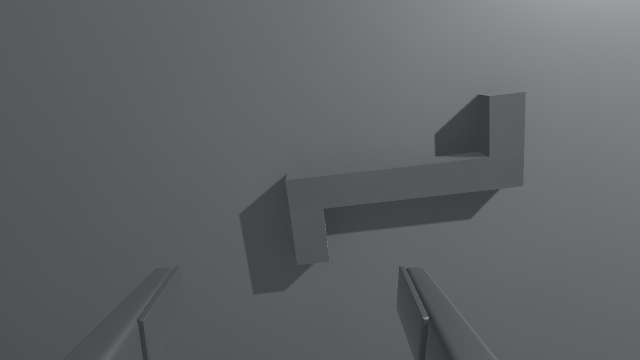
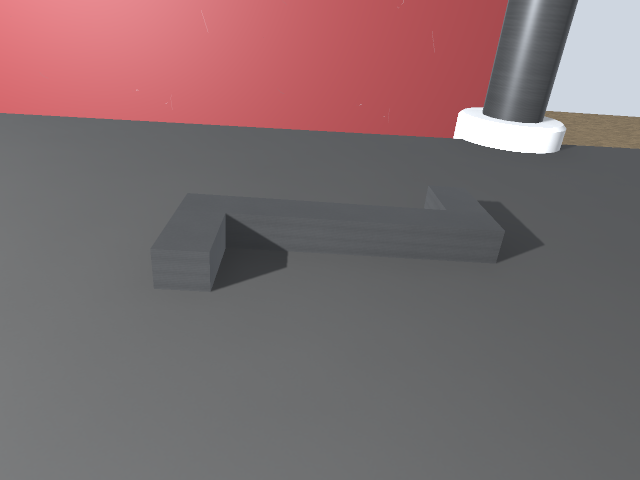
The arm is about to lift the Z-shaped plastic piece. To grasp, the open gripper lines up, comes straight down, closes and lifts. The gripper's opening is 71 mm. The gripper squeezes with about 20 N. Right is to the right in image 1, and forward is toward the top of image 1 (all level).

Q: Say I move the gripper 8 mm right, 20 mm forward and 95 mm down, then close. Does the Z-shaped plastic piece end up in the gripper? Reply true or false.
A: false

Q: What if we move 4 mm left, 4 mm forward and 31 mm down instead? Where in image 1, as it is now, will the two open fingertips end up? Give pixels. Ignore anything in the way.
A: [196, 239] and [371, 239]

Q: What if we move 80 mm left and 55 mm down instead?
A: [47, 225] and [201, 225]

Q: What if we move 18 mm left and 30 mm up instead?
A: [73, 350] and [350, 349]

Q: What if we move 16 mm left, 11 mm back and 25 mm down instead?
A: [164, 279] and [342, 279]
